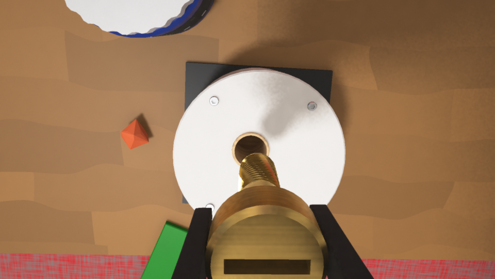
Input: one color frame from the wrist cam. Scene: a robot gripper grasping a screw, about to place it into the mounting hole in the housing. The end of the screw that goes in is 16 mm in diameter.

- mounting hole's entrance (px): (250, 151)
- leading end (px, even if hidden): (257, 169)
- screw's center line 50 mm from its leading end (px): (262, 217)
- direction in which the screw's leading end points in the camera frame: [-0.01, -0.22, 0.98]
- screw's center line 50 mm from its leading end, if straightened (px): (265, 214)
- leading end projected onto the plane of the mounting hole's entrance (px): (253, 149)
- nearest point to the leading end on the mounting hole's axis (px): (253, 172)

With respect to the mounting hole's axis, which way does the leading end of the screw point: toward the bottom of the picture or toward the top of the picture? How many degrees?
up, 1°

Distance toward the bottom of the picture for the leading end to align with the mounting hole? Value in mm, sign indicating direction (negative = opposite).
+1.2

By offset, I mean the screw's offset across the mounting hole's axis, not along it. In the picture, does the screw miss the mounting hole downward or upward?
It misses upward in the picture.
